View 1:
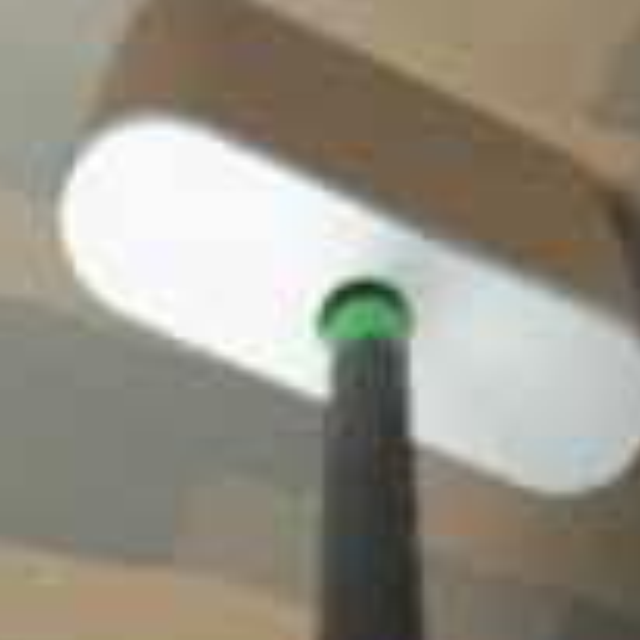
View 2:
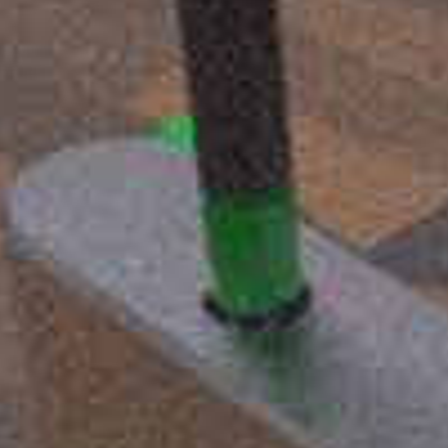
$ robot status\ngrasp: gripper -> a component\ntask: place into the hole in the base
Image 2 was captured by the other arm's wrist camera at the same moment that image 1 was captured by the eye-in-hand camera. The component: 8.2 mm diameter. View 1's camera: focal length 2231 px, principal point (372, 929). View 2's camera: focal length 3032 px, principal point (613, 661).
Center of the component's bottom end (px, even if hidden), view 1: (367, 334)
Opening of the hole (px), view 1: (363, 324)
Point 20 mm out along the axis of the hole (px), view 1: (363, 393)
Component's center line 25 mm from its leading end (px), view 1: (368, 423)
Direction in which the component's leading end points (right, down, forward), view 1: [0.00, -0.55, 0.83]
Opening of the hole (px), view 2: (257, 298)
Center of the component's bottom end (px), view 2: (257, 293)
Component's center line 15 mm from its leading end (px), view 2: (242, 147)
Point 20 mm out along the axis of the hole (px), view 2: (236, 101)
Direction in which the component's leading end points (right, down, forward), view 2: [0.01, 0.75, 0.67]
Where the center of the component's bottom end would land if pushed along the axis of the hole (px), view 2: (258, 303)
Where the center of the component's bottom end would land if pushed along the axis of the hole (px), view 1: (367, 330)
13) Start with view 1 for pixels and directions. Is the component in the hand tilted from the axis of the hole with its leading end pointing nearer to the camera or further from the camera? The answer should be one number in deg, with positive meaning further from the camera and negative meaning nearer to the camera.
0
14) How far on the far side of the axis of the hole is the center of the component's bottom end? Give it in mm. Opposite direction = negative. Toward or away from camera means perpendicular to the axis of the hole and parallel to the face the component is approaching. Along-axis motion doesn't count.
+0.7
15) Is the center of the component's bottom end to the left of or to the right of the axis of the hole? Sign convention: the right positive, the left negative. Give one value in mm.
+0.4
